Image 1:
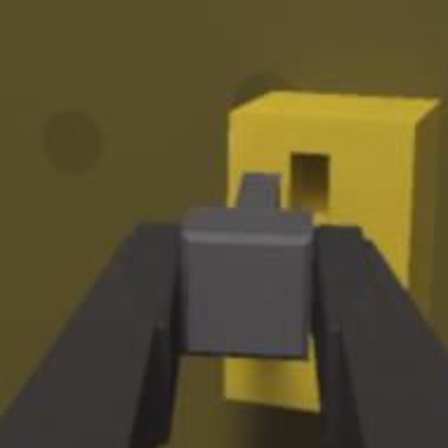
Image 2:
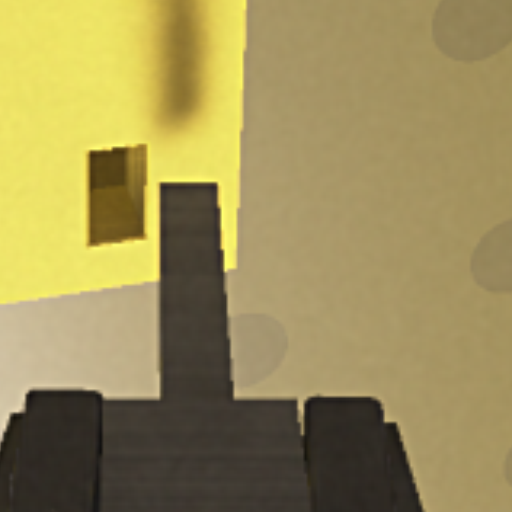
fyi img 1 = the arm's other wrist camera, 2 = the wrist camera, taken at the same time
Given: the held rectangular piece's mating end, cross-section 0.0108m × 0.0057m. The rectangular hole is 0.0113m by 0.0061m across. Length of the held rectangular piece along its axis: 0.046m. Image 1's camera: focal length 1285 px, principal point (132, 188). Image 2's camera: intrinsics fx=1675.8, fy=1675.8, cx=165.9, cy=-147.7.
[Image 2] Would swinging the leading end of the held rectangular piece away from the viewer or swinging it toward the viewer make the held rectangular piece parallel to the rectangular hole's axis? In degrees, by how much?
toward, 5 degrees
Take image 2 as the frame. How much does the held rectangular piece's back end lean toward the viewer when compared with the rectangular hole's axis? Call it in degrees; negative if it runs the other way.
5
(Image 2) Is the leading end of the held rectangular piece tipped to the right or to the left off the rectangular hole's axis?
right
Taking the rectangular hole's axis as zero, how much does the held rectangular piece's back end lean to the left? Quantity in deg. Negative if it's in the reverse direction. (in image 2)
13
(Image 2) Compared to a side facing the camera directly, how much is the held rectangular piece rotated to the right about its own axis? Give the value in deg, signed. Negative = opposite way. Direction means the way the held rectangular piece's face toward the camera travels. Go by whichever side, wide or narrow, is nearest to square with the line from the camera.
3
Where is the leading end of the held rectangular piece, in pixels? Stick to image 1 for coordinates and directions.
(261, 207)
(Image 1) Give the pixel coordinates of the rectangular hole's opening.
(308, 190)
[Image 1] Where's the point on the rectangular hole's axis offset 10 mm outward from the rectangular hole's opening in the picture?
(291, 204)
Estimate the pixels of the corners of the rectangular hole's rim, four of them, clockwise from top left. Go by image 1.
(289, 153), (329, 156), (326, 228), (287, 224)
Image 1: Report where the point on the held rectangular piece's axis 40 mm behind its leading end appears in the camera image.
(247, 284)
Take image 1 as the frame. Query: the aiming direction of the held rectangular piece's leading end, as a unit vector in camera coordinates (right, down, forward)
[0.14, -0.22, 0.97]
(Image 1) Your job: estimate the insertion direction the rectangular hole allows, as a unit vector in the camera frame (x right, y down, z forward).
[0.37, -0.20, 0.91]
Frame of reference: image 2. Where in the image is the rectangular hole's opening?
(117, 195)
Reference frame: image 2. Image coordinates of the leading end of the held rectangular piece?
(187, 227)
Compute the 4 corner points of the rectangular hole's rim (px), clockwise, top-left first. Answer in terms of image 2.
(87, 152), (147, 144), (146, 236), (88, 245)
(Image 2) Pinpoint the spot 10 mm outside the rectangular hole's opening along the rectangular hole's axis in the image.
(140, 255)
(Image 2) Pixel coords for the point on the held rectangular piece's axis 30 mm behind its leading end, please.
(197, 451)
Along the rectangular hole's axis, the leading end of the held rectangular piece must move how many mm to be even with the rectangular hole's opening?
8 mm
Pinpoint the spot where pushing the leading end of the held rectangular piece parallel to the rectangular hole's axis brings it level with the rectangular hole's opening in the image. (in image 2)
(166, 178)
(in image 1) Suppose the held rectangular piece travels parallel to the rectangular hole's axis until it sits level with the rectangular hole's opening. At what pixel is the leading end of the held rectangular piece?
(276, 196)
